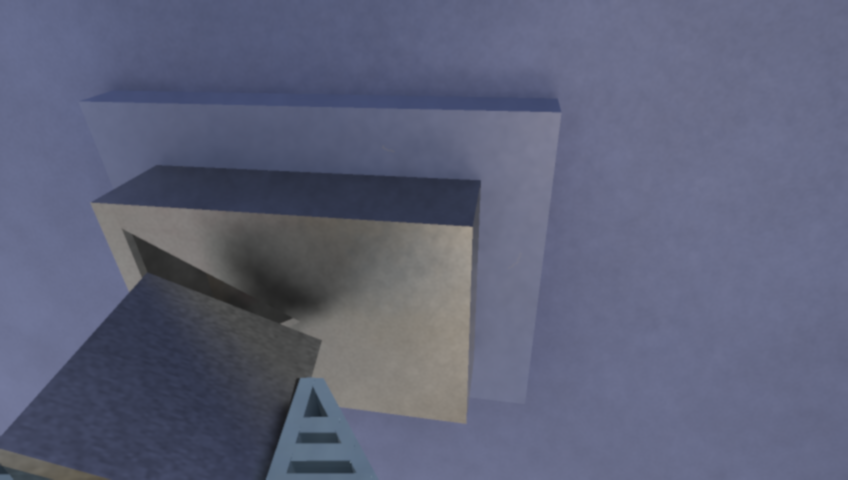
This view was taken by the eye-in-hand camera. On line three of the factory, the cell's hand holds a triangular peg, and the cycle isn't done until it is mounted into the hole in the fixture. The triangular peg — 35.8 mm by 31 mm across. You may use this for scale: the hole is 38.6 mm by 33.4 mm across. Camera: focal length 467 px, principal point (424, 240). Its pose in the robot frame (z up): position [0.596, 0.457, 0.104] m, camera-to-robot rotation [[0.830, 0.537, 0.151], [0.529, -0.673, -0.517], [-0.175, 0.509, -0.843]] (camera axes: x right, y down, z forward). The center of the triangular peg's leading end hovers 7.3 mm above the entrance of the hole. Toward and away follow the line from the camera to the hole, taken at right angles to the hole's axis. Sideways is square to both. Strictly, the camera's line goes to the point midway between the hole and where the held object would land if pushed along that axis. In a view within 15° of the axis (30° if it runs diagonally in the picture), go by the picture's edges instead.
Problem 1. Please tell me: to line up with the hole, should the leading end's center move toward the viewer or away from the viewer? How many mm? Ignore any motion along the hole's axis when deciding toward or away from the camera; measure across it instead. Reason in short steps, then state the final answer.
Leading end at (226, 337), hole at (200, 311)
Gap along the axis ≈ 7.3 mm
Pushed straight in, it lands at (243, 315)
Its miss has a component of 21.7 px toward the viewer
Scale that way ≈ 2.95 px/mm
Offset = 21.7 / 2.95 = 7.4 mm
Answer: Away, 7.4 mm
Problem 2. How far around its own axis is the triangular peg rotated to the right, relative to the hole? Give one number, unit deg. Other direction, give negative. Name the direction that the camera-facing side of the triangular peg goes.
0
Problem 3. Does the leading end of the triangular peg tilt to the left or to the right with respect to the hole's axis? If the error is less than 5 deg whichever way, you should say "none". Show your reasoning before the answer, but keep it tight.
Leading end at (226, 337)
30 mm back along its center line: (154, 470)
If it were straight, that would be at (125, 467)
The difference has a component of 24.8 px to the right
At about 6.5 px/mm, that's 24.8 / 6.5 = 3.8 mm
Its tail end leans asin(3.8 / 30) = 7° that way, so its leading end points to the left
Answer: Left
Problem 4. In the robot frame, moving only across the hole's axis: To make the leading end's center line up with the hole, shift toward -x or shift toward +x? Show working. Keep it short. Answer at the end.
Move to the right ≈ -7.7 mm, along [0.99, -0.14, 0.00]
Move away from the viewer ≈ 7.4 mm, along [-0.14, -0.99, 0.00]
x: -7.7 × 0.99 + 7.4 × -0.14 = -8.7 mm
Answer: -x
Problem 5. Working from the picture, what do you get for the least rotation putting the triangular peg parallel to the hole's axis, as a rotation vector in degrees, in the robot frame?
[5, -8, 0]
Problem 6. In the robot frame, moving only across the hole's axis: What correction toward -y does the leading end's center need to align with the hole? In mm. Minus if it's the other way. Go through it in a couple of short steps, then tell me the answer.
Move to the right ≈ -7.7 mm, along [0.99, -0.14, 0.00]
Move away from the viewer ≈ 7.4 mm, along [-0.14, -0.99, 0.00]
y: -7.7 × -0.14 + 7.4 × -0.99 = -6.2 mm
Answer: +6.2
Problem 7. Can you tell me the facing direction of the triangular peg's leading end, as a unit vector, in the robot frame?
[-0.14, -0.08, -0.99]
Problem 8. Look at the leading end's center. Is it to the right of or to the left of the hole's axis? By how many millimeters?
Right, 7.7 mm
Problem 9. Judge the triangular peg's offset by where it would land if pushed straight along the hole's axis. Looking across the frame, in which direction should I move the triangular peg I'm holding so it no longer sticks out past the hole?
To the left.
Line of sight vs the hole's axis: 53 deg
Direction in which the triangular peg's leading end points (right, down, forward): [0.01, -0.52, 0.85]
